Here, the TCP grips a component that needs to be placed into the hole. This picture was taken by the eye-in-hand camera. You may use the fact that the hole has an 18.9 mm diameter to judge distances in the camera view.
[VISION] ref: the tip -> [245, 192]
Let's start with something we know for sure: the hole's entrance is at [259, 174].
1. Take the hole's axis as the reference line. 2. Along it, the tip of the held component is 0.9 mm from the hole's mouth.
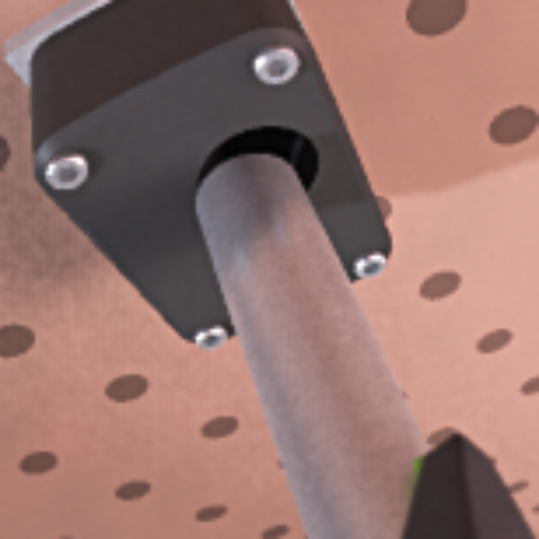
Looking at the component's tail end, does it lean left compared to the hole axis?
no
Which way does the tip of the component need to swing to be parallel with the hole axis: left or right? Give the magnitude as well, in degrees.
right, 2°
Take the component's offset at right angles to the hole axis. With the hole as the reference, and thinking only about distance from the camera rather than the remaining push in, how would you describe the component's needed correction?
Closer to the camera
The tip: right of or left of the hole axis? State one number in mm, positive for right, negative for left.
-3
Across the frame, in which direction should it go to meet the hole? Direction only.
right
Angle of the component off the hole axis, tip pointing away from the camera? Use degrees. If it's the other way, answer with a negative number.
7
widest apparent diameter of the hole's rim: 124 px
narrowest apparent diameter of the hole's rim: 87 px
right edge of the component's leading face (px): [285, 177]
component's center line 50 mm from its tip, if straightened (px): [334, 456]
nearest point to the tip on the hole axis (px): [260, 177]
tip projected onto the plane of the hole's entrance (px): [244, 188]
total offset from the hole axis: 3 mm
